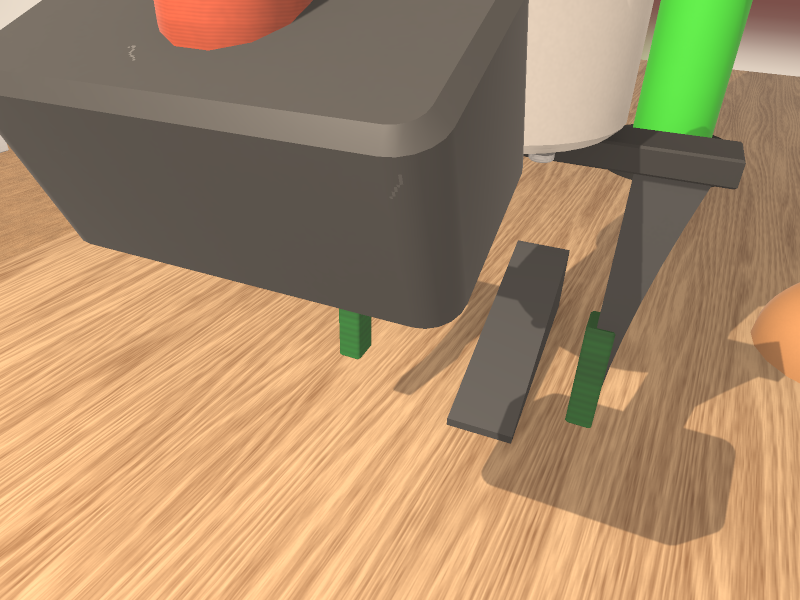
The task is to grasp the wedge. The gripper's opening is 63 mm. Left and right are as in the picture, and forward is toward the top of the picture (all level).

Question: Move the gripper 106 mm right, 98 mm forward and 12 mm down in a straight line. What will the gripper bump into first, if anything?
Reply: The wedge
